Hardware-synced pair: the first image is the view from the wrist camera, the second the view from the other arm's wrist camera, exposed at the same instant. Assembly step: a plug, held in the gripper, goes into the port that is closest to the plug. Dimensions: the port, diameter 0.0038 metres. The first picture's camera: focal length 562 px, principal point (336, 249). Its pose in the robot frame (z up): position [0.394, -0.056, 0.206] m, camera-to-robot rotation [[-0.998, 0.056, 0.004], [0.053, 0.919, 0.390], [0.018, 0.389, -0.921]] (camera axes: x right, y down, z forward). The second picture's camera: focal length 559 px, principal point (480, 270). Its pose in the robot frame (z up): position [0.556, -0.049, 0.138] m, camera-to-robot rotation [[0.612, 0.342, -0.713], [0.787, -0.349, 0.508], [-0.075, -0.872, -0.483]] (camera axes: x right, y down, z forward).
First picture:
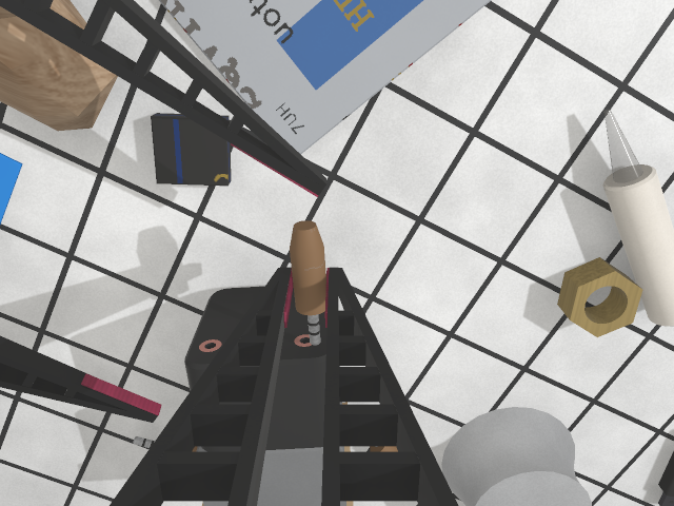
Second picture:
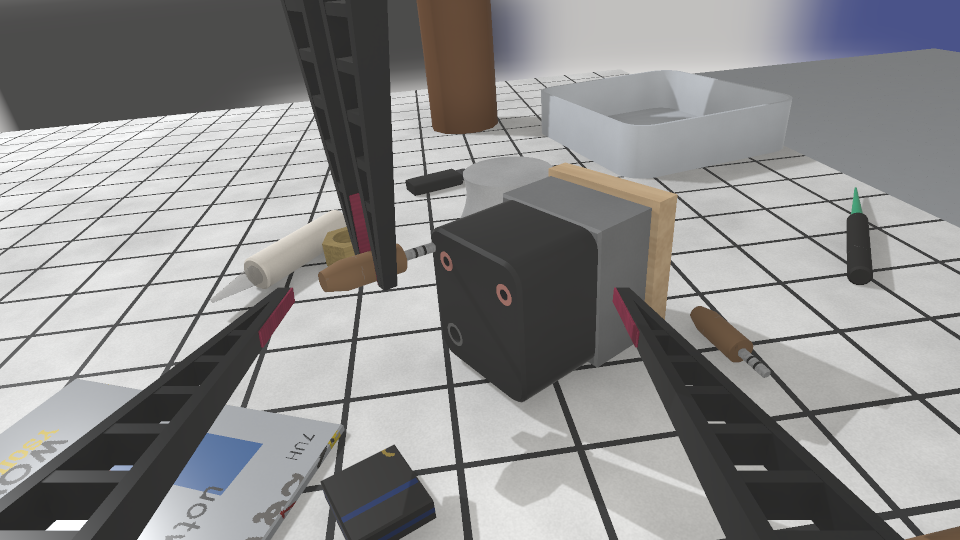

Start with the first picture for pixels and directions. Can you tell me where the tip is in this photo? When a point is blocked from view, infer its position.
(315, 343)
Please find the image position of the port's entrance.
(305, 340)
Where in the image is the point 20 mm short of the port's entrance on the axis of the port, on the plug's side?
(300, 286)
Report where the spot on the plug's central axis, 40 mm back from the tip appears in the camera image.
(305, 230)
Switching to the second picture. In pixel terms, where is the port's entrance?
(446, 261)
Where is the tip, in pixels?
(434, 246)
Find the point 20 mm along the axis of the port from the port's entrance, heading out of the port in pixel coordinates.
(397, 281)
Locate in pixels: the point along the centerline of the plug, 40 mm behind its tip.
(327, 280)
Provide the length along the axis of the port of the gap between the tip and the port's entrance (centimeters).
0.21 cm
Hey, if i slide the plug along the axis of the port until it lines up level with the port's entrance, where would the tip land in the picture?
(439, 244)
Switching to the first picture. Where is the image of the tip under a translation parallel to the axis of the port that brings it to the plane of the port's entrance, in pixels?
(315, 348)
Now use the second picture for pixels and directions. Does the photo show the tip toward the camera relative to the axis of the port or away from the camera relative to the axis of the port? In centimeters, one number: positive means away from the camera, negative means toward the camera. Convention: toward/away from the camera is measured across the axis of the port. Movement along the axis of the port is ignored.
0.03
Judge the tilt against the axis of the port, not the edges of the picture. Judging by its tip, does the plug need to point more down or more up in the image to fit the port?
up
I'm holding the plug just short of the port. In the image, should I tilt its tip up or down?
Up
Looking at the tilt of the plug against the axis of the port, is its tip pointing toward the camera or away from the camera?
away
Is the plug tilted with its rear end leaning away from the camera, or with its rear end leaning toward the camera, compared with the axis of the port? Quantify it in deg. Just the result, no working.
toward, 2°
